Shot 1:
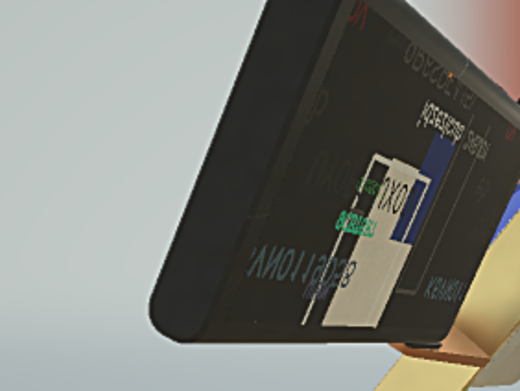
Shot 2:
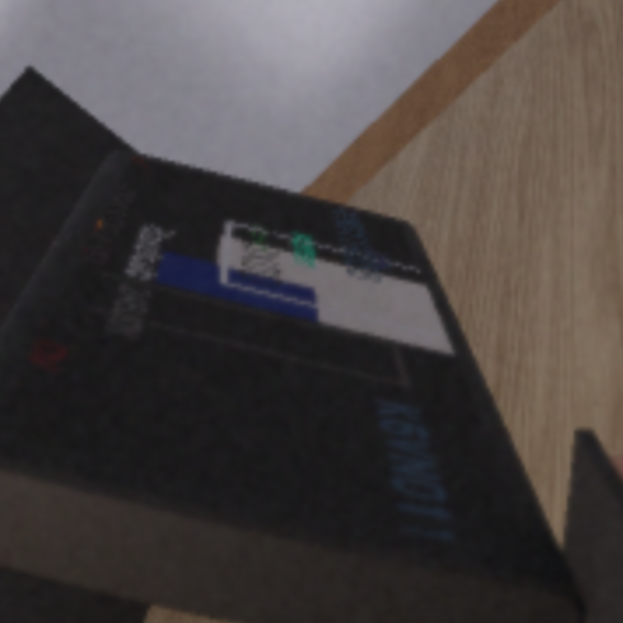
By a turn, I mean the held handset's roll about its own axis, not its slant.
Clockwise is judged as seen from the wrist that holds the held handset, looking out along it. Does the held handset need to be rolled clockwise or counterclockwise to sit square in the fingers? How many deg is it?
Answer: Counterclockwise, 15 deg
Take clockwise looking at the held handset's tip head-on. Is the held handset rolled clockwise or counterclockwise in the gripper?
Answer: Counterclockwise
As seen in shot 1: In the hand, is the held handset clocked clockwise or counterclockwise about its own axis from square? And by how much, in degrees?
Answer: Counterclockwise, 15 deg
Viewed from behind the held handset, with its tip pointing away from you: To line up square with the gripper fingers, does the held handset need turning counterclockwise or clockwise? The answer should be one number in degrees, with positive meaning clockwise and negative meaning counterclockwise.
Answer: -15
